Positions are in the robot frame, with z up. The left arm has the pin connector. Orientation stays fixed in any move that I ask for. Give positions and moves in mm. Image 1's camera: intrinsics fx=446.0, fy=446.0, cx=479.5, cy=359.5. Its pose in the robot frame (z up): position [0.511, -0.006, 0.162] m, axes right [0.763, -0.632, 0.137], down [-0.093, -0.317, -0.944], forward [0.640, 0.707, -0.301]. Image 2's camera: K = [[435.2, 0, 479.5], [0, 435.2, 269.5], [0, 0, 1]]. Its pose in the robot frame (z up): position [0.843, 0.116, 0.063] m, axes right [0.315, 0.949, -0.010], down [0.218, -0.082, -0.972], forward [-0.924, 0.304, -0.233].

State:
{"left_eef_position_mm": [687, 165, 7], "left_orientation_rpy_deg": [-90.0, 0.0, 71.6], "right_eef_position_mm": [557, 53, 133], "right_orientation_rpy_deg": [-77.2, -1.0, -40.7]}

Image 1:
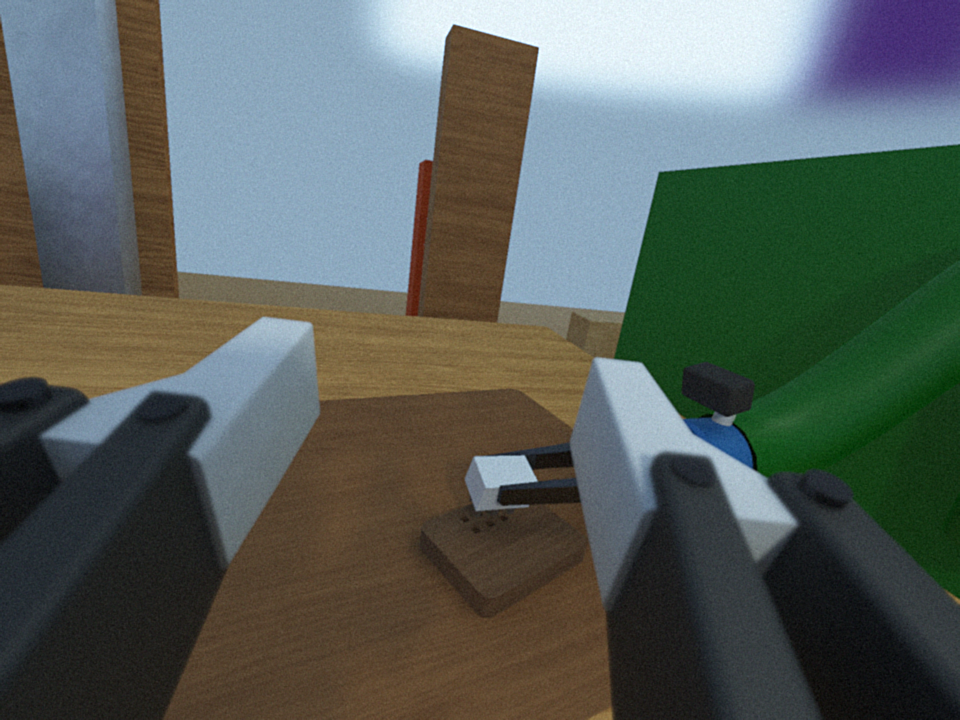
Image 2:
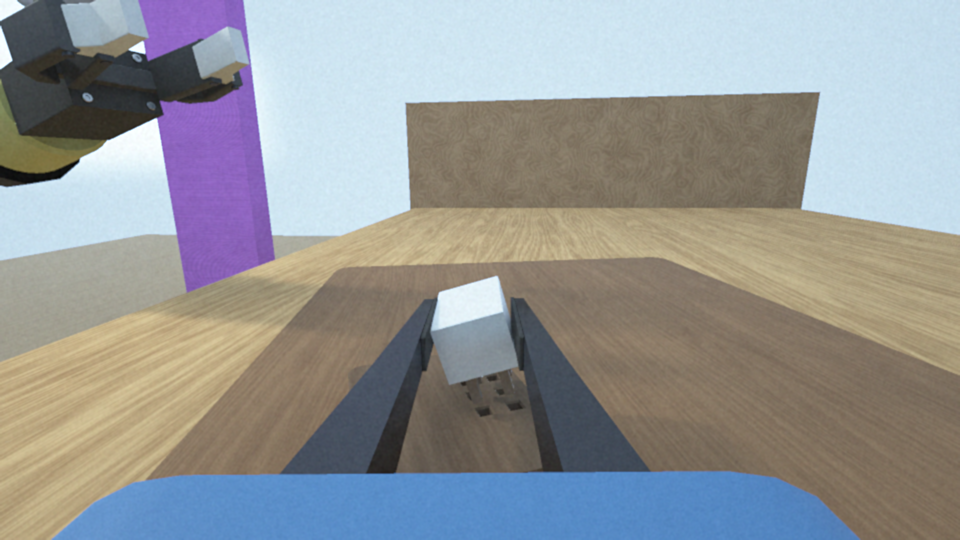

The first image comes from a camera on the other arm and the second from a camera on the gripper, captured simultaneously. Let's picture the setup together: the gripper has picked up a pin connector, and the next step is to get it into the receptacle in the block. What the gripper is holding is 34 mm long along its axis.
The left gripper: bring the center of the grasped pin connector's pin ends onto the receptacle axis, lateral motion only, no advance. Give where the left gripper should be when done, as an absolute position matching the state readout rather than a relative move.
[683, 165, 7]
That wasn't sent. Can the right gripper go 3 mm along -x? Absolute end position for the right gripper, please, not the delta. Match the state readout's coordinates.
[554, 53, 133]
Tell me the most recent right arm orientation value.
[-77.2, -1.0, -40.7]
